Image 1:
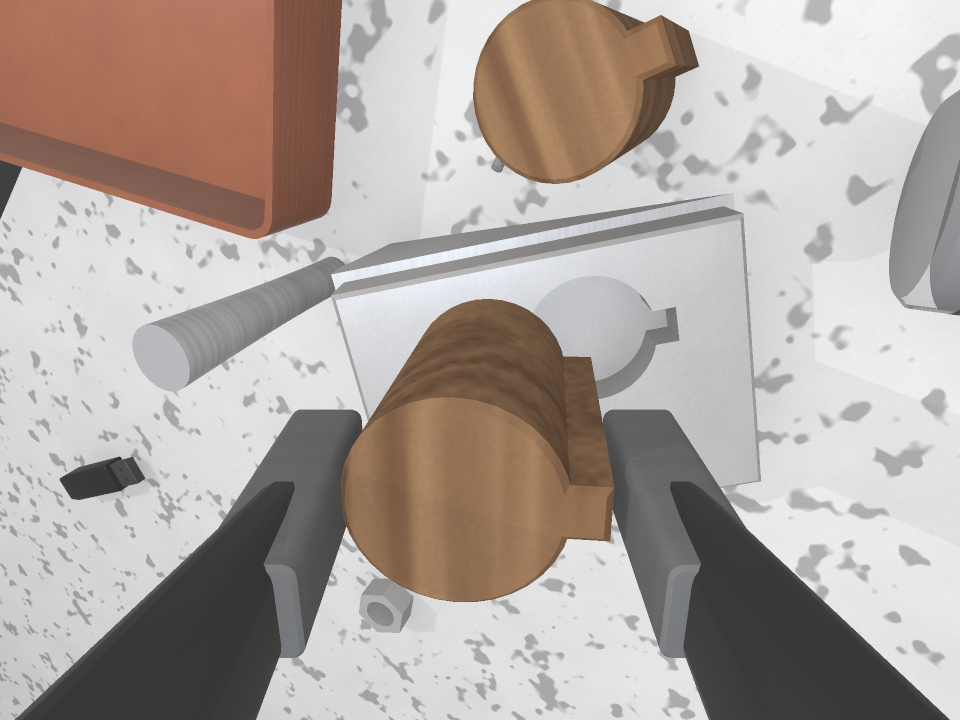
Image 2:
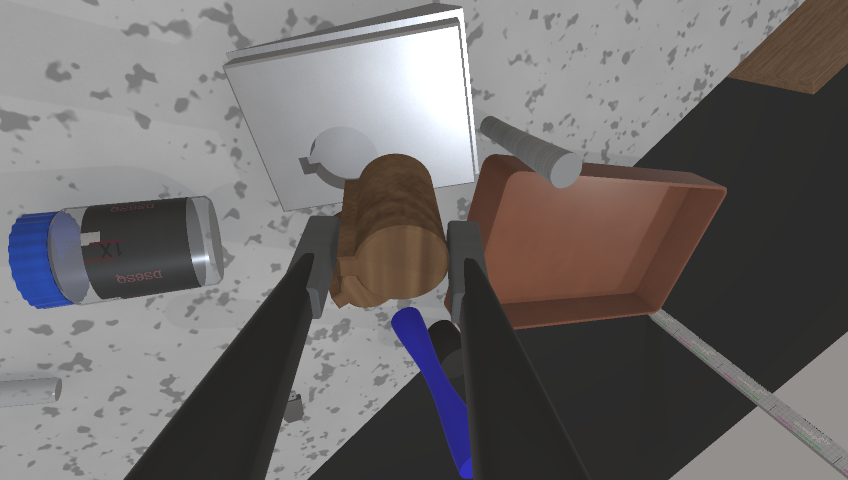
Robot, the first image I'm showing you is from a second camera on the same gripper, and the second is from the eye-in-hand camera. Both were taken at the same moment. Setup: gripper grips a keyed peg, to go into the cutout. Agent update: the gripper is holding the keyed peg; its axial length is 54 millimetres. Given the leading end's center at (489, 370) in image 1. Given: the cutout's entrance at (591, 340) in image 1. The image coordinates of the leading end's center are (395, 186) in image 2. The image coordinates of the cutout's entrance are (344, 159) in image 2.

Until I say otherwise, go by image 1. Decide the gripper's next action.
Tilt the keyed peg's back end 4 deg to the right, pivoting on its leading end. Roll it 12 deg anticlockwise, as seen from its back end. Move the keyed peg 24.3 mm to the right and 6.5 mm away from the viewer. Then slide it straight in.
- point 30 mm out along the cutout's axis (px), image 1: (611, 385)
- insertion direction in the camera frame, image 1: [0.02, -0.34, 0.94]
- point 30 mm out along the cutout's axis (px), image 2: (335, 190)
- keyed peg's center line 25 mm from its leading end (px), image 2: (398, 218)
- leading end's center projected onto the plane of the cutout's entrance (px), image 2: (397, 162)
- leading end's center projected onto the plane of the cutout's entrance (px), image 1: (490, 336)
